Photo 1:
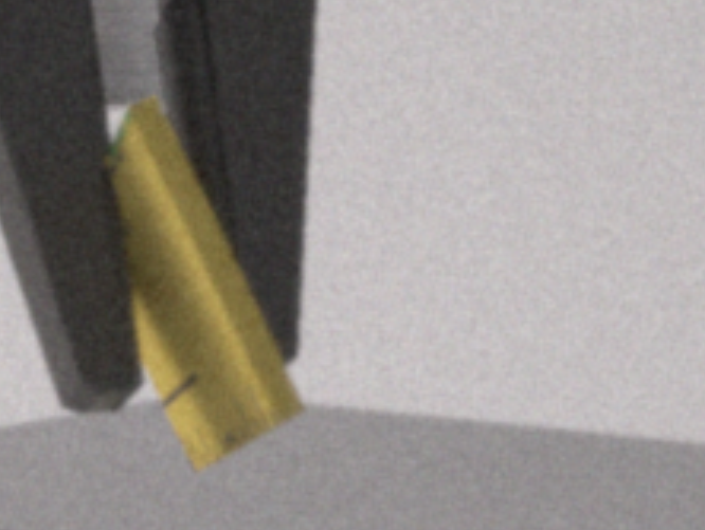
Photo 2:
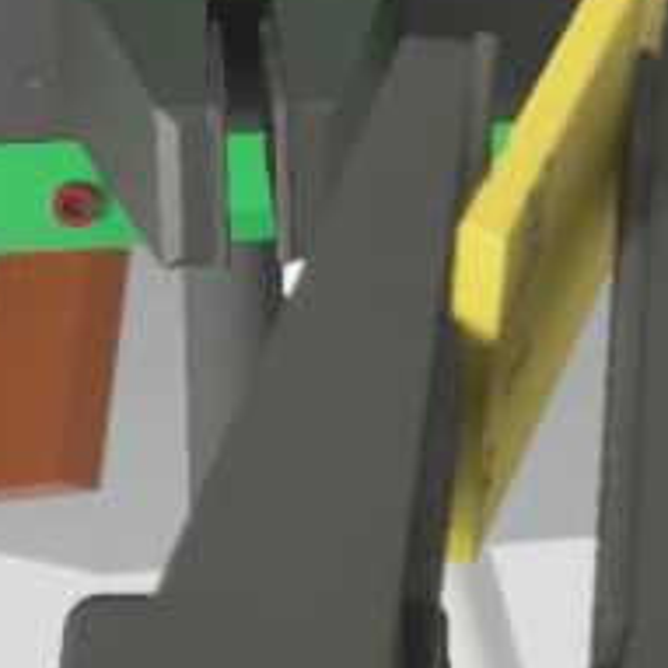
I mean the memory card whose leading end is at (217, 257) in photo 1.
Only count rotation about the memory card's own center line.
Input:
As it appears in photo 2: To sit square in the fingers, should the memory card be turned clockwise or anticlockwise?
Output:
anticlockwise
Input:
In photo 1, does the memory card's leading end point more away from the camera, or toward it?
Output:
toward
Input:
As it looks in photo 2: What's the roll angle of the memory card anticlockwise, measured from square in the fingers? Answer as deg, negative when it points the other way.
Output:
-17.9
